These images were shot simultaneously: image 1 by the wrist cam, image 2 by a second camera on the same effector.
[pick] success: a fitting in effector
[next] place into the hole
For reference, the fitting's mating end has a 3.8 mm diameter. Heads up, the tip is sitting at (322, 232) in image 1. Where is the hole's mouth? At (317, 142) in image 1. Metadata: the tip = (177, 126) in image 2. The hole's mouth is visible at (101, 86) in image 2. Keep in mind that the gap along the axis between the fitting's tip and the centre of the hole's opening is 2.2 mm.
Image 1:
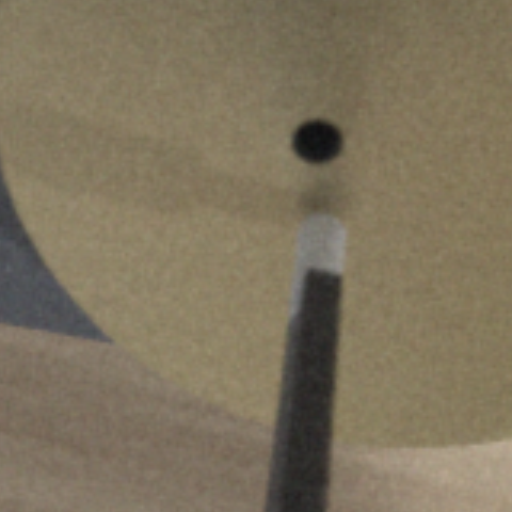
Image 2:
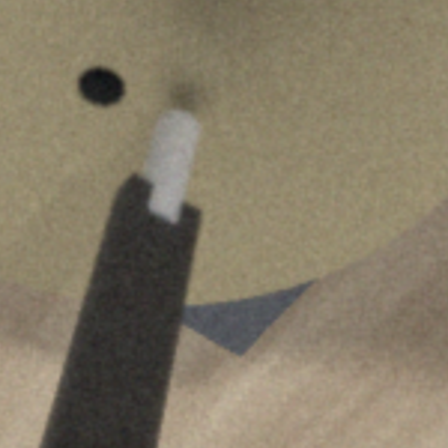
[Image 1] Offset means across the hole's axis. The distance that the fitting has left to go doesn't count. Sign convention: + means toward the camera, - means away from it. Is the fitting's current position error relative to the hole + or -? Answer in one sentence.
The error is -.
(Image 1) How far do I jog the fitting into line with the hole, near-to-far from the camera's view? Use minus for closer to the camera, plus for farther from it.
-7.2 mm
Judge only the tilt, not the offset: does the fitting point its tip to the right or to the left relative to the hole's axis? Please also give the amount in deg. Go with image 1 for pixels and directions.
right, 3°
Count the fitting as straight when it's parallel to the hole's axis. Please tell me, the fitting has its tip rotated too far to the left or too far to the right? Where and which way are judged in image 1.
Too far to the right.
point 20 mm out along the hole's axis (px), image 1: (314, 292)
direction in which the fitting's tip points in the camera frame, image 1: [-0.01, -0.52, 0.85]
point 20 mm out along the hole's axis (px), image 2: (52, 236)
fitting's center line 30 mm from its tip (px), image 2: (111, 395)
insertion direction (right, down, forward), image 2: [0.11, -0.56, 0.82]
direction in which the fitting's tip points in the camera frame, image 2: [0.12, -0.59, 0.80]
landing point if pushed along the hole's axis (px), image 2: (181, 111)
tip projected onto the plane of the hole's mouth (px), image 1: (322, 216)
